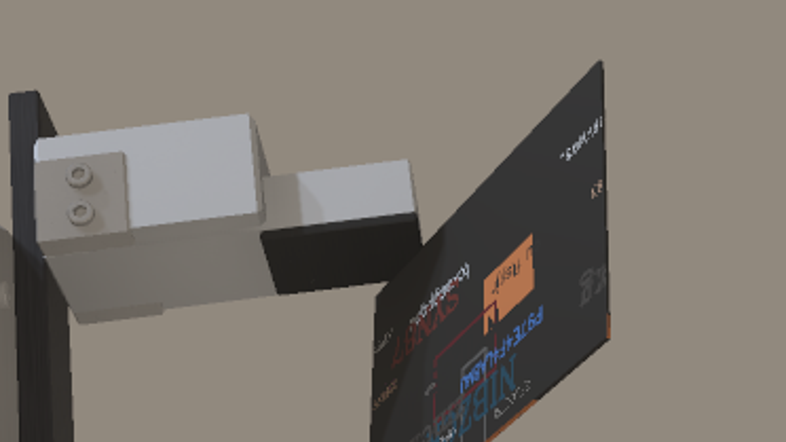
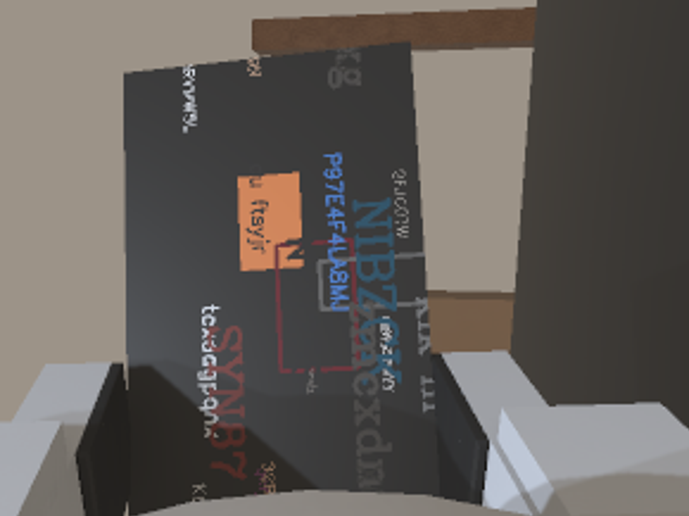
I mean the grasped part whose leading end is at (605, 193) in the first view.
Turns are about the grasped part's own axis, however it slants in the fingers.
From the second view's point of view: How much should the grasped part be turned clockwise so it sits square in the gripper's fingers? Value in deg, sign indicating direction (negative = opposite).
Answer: 8
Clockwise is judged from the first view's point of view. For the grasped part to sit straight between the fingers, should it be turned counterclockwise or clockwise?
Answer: Counterclockwise
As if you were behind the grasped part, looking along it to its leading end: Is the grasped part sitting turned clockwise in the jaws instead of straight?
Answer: No
